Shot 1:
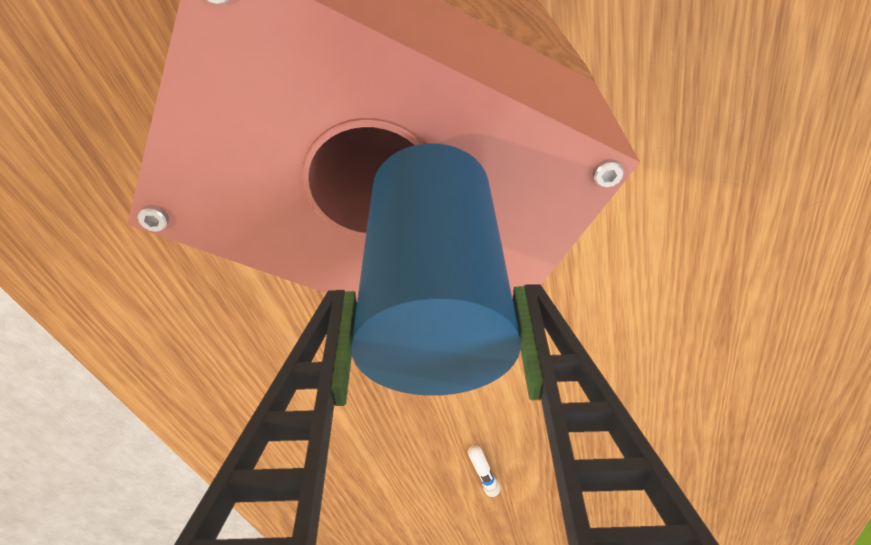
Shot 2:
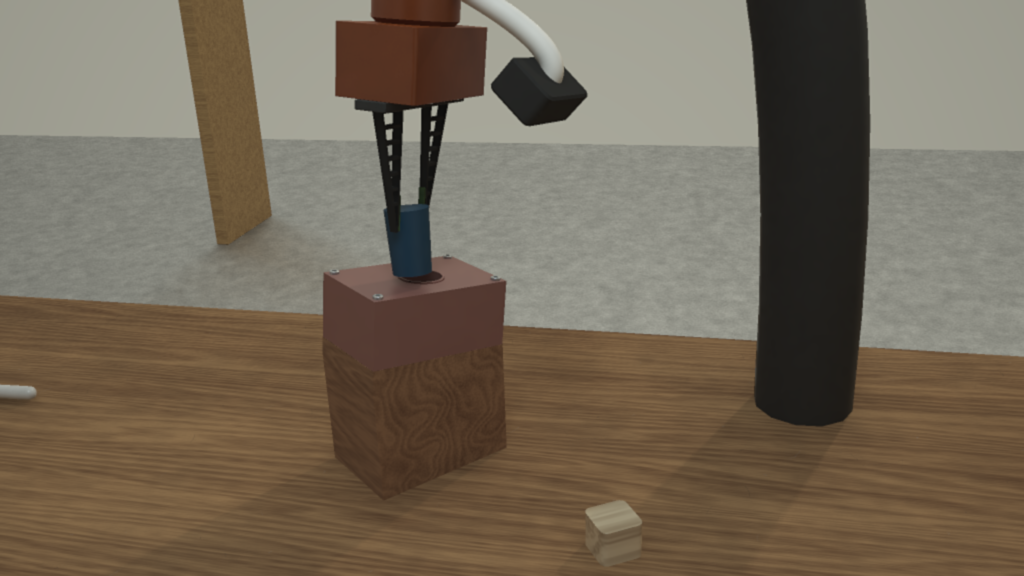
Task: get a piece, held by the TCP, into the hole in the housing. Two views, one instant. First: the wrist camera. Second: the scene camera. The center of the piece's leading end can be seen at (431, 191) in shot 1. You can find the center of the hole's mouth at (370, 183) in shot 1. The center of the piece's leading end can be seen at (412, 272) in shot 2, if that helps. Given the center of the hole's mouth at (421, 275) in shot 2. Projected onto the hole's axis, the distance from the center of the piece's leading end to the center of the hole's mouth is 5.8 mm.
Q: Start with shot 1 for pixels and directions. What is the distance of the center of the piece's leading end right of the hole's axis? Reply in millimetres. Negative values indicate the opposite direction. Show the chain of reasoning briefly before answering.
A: Tip at (431, 191), hole at (370, 183)
Gap along the axis ≈ 5.8 mm
Pushed straight in, it lands at (430, 177)
Its miss has a component of 59.6 px right
Scale that way ≈ 4.26 px/mm
Offset = 59.6 / 4.26 = 14.0 mm
=> 14.0
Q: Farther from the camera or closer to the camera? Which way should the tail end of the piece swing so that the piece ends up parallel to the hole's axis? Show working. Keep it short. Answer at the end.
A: If it were straight, the piece would be seen about 32° from end-on
It's seen about 41° from end-on
Its tail end leans 41 - 32 = 9° farther from the camera, so its tip points closer to the camera
=> closer
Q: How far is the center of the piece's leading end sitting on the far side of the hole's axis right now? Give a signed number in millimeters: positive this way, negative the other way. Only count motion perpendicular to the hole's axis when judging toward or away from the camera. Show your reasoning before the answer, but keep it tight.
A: Shot 1: tip at (431, 191), hole at (370, 183)
Shot 2: tip at (412, 272), hole at (421, 275)
Let g be the gap along the axis, d the offset away from shot 1's camera, and s the offset to the right in shot 1
s ≈ 14.0 mm
In shot 1 it looks -0.2 mm out along the axis: 0.53 g + 0.85 d - 0.08 s = -0.2
In shot 2 it looks 1.8 mm out along the axis: 0.96 g + 0.17 d - 0.24 s = 1.8
Solving: g = 5.8 mm, d = -2.6 mm
=> -2.6
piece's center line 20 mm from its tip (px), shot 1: (433, 255)
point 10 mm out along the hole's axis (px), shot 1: (367, 207)
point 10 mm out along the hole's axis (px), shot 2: (421, 261)
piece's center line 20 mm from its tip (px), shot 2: (409, 243)
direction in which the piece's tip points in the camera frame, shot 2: [0.07, 0.97, 0.24]
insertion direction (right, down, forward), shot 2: [-0.06, 0.95, 0.30]
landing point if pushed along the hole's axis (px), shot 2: (412, 280)
